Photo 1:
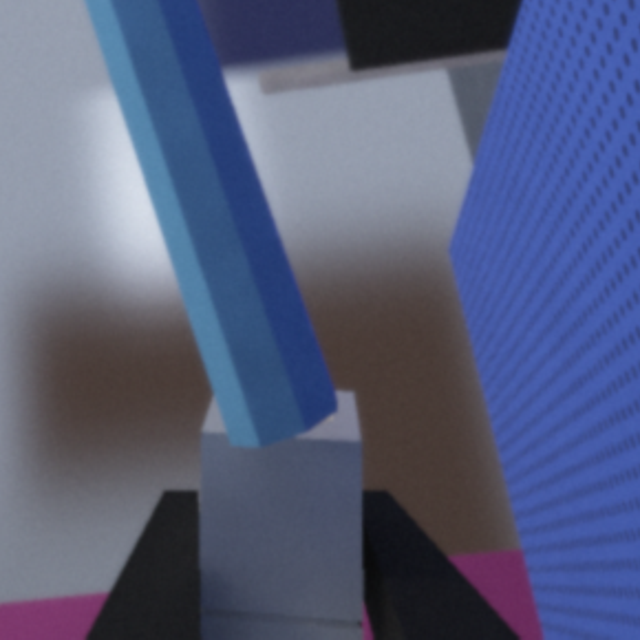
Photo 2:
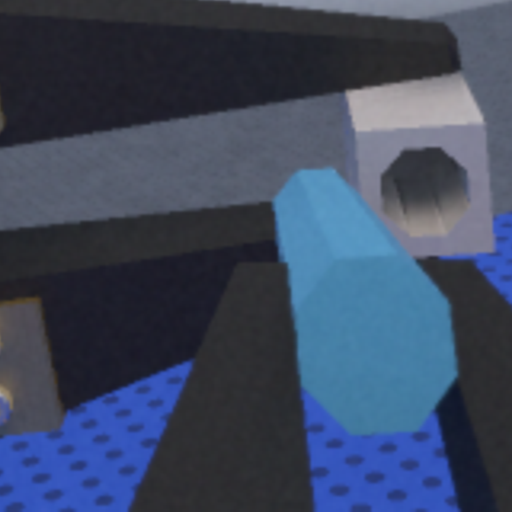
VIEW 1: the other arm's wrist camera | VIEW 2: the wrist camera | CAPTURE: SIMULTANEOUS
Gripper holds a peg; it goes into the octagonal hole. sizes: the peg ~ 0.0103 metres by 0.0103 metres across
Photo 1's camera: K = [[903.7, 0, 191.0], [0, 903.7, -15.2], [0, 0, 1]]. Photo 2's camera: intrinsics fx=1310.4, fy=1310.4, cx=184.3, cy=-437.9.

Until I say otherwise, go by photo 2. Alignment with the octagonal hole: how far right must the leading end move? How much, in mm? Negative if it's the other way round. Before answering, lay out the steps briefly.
Leading end at (318, 216), octagonal hole at (425, 191)
Gap along the axis ≈ 3.3 mm
Pushed straight in, it lands at (316, 203)
Its miss has a component of 108.6 px left
Scale that way ≈ 8.27 px/mm
Offset = 108.6 / 8.27 = 13.1 mm
Answer: 13.1

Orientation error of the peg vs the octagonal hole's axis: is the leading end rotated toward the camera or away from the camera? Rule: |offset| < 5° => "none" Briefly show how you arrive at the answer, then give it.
If it were straight, the peg would be seen about 26° from end-on
It's seen about 6° from end-on
Its rear end leans 26 - 6 = 20° toward the camera, so its leading end points away from the camera
Answer: away
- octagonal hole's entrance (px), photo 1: (282, 410)
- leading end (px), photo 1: (285, 420)
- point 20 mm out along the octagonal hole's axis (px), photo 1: (283, 218)
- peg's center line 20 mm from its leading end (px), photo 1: (213, 210)
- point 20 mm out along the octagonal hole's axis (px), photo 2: (455, 281)
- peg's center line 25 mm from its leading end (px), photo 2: (331, 245)
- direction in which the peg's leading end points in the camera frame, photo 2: [0.04, 0.35, 0.93]
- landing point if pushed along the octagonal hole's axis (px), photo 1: (284, 457)

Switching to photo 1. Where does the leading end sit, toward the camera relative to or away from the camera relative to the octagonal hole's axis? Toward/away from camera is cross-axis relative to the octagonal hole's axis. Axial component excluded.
toward

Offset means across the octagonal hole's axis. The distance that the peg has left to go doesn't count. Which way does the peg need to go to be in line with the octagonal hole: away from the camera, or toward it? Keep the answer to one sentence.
It needs to go away from the camera.
